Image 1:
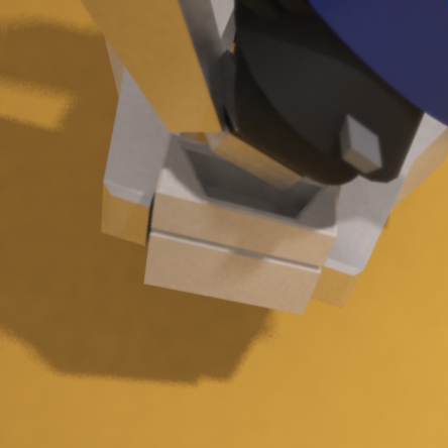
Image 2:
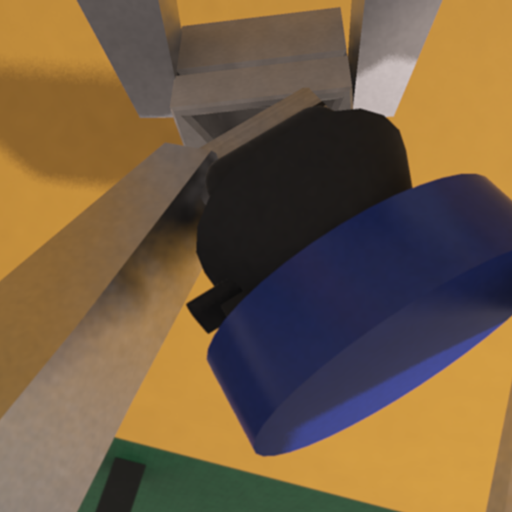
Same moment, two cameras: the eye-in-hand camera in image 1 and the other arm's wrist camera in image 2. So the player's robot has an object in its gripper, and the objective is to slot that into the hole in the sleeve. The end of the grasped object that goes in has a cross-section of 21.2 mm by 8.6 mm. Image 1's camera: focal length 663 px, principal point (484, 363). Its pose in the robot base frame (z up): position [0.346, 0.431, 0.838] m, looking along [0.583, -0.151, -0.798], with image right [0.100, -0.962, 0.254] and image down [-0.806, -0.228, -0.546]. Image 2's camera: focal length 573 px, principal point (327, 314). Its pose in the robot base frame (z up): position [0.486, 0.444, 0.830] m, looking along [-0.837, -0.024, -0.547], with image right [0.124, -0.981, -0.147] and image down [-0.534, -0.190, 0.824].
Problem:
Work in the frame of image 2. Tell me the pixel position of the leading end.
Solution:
(251, 144)
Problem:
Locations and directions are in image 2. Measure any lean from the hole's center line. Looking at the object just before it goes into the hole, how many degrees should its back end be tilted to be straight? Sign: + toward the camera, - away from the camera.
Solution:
-5°
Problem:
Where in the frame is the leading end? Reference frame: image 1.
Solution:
(247, 151)
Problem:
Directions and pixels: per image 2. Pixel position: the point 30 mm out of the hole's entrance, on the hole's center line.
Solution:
(269, 292)
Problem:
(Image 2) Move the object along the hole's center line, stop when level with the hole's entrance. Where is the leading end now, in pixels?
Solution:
(251, 125)
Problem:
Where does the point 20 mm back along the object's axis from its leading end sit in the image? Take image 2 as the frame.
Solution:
(318, 229)
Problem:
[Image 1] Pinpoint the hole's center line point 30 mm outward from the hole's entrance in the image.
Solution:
(302, 12)
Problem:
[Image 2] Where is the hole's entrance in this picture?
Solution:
(268, 135)
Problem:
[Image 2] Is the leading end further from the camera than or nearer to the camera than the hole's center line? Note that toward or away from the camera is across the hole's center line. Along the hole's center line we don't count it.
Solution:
nearer
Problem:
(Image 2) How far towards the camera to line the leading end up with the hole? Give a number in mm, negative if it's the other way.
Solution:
-2
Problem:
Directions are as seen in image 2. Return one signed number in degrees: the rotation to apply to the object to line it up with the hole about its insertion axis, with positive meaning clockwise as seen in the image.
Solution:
8
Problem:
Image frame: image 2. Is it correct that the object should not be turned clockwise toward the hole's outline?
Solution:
No
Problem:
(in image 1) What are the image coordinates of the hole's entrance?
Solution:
(255, 184)
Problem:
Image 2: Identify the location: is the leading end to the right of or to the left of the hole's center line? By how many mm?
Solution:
2 mm left
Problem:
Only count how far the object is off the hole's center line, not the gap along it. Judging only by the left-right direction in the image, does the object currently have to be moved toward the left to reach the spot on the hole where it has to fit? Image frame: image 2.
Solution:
No
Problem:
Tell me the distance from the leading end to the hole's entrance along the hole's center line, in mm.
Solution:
4
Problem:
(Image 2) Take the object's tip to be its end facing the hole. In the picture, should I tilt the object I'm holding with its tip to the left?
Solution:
No
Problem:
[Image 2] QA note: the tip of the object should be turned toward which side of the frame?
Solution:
Right
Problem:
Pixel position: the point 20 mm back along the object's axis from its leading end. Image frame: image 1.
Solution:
(338, 75)
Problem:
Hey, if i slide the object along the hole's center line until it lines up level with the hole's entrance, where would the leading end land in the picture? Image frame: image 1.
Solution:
(242, 171)
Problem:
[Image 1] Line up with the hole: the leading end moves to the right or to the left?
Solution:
right
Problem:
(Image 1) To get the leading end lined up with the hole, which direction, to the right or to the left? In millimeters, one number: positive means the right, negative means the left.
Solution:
2
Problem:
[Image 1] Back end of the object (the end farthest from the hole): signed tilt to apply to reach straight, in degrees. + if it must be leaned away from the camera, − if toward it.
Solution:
-2°
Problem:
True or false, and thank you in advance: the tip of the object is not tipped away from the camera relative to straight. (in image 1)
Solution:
True
